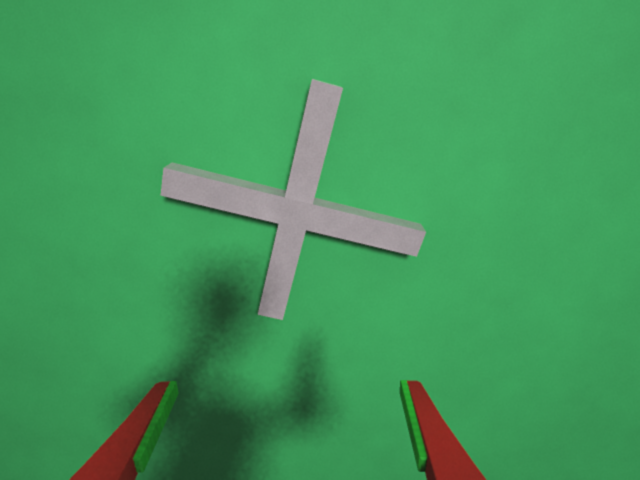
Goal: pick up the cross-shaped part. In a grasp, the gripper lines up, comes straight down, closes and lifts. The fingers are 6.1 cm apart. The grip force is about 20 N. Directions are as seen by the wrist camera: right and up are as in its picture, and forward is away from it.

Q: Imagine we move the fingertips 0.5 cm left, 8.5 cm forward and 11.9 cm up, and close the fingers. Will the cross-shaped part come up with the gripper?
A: No.

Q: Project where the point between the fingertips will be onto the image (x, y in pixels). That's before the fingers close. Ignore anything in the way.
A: (292, 76)

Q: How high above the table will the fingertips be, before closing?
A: 0.7 cm

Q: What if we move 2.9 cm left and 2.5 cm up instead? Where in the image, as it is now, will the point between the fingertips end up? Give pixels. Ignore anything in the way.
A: (182, 295)

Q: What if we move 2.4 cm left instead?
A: (202, 386)

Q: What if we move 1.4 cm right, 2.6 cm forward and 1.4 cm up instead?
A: (336, 316)
